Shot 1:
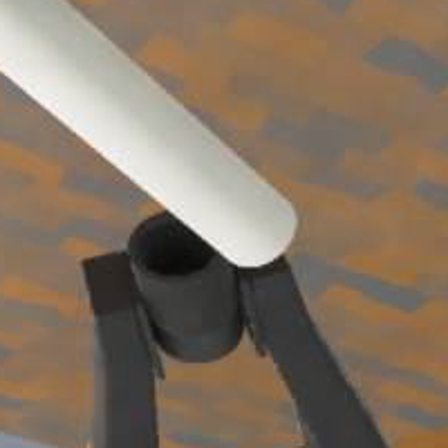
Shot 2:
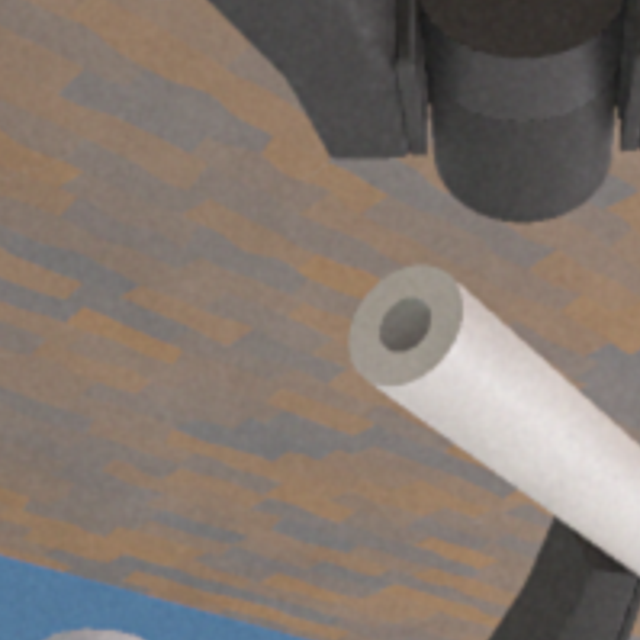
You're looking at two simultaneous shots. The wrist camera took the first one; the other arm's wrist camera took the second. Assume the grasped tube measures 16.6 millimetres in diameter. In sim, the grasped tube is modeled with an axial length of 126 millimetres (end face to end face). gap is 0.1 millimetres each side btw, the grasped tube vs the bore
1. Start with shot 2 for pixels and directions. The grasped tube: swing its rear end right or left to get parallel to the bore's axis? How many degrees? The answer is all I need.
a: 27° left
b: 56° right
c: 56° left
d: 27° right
a
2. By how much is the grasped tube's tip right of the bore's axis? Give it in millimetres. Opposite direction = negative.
-15.9
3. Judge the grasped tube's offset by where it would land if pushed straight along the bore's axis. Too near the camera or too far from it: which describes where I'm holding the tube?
Too near the camera.
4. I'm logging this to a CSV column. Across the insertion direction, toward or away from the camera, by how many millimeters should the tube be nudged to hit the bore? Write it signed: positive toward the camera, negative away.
-14.4
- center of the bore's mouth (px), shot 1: [176, 244]
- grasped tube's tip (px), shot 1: [257, 230]
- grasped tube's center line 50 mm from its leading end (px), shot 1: [101, 94]
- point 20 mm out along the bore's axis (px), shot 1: [160, 182]
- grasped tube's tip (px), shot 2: [405, 324]
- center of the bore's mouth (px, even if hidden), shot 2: [522, 147]
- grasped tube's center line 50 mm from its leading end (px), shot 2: [574, 461]
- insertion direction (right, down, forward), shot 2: [-0.02, -0.51, -0.86]
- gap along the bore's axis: 15.6 mm
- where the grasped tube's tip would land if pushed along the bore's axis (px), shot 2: [394, 259]
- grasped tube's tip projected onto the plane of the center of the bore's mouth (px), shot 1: [267, 279]
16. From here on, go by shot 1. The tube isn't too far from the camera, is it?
No, it isn't.
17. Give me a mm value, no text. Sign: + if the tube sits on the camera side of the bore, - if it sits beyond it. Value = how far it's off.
13.3
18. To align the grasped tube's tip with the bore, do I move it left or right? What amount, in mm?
left, 16.9 mm
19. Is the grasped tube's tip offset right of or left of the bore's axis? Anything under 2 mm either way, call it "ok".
right
